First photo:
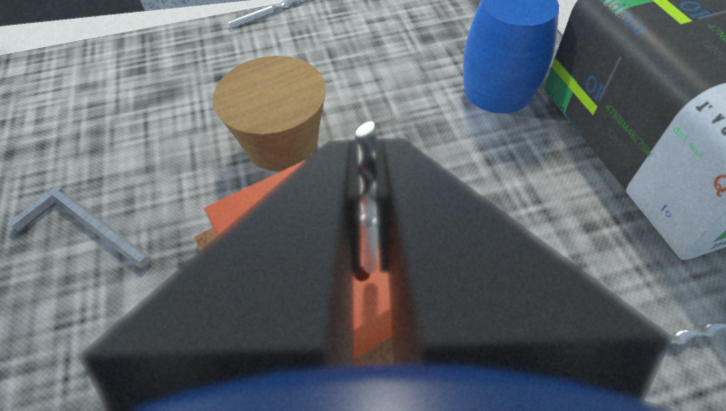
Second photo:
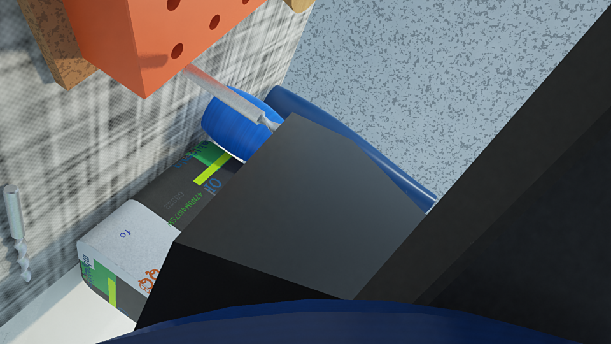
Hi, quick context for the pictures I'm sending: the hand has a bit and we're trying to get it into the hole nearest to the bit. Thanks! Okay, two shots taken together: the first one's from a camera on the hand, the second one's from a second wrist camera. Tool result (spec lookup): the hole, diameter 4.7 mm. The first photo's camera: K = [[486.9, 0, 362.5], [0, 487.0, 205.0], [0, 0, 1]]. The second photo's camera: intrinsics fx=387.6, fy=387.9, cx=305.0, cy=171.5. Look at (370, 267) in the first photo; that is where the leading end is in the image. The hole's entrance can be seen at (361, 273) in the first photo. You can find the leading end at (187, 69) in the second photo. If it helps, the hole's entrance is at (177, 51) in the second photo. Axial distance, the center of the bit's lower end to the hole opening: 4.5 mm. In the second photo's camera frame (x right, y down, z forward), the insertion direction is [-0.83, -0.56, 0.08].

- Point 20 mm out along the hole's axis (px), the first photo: (359, 235)
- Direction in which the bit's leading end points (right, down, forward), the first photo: [0.03, 0.57, 0.82]
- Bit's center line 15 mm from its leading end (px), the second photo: (233, 100)
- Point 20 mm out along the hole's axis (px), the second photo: (239, 92)
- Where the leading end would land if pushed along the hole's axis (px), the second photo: (173, 59)
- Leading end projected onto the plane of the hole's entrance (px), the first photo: (370, 275)
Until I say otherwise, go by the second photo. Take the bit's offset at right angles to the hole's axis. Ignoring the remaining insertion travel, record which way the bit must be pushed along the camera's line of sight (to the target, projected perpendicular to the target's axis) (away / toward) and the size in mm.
Toward, 1 mm
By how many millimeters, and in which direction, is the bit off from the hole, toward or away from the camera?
1 mm away from the camera
